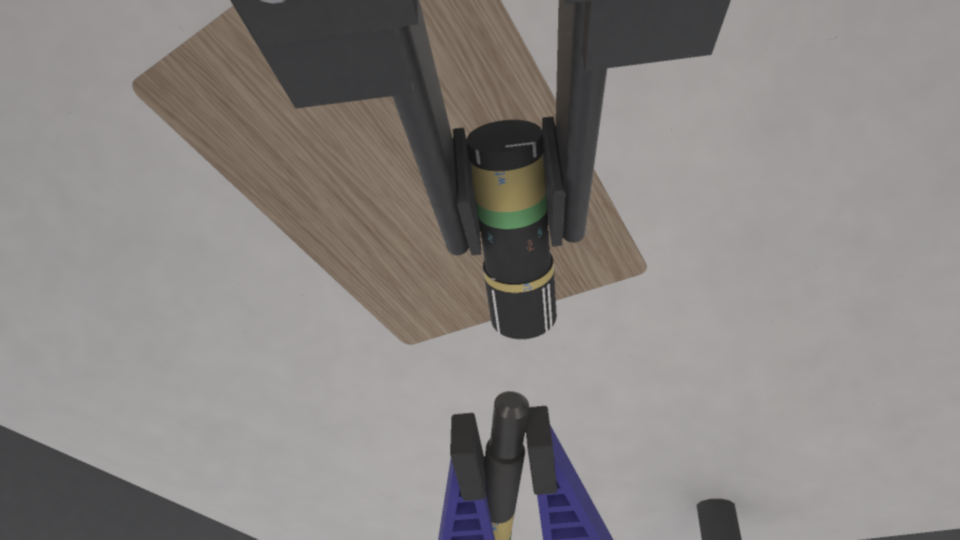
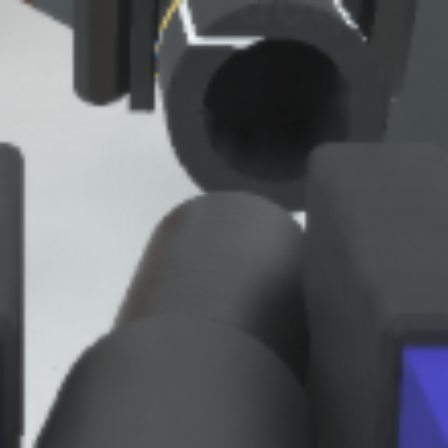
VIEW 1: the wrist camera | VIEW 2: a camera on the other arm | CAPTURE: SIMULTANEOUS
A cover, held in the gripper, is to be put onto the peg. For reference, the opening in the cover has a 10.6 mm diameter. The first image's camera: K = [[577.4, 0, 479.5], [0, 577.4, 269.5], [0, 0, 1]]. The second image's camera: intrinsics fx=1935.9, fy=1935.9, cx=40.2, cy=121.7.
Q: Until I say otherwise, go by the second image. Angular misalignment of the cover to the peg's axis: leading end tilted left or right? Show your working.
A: Leading end at (277, 110)
30 mm back along its center line: (241, 20)
If it were straight, that would be at (305, 15)
The difference has a component of 60.2 px left
At about 11.8 px/mm, that's 60.2 / 11.8 = 5.1 mm
Its rear end leans asin(5.1 / 30) = 10° that way, so its leading end points right
Final answer: Right
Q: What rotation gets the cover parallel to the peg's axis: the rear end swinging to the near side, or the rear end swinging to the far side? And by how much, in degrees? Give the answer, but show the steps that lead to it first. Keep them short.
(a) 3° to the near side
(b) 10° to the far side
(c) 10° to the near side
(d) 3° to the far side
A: Leading end at (277, 110)
30 mm back along its center line: (241, 20)
If it were straight, that would be at (305, 15)
The difference has a component of 20.7 px to the far side
At about 11.45 px/mm, that's 20.7 / 11.45 = 1.8 mm
Its rear end leans asin(1.8 / 30) = 3° that way, so its leading end points to the near side
Final answer: a
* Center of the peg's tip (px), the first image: (512, 400)
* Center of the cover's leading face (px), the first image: (523, 317)
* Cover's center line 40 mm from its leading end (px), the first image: (507, 166)
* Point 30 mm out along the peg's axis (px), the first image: (523, 318)
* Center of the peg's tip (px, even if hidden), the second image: (234, 263)
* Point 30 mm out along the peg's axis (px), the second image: (277, 115)
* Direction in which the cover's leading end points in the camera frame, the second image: [-0.02, 0.26, -0.96]
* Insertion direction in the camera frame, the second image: [-0.19, 0.28, -0.94]
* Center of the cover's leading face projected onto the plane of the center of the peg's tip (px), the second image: (233, 260)
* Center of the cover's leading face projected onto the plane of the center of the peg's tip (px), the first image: (512, 400)
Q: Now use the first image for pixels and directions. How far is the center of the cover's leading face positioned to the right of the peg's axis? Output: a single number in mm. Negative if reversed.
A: 0.0
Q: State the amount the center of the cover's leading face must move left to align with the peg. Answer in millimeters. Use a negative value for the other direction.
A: 0.0
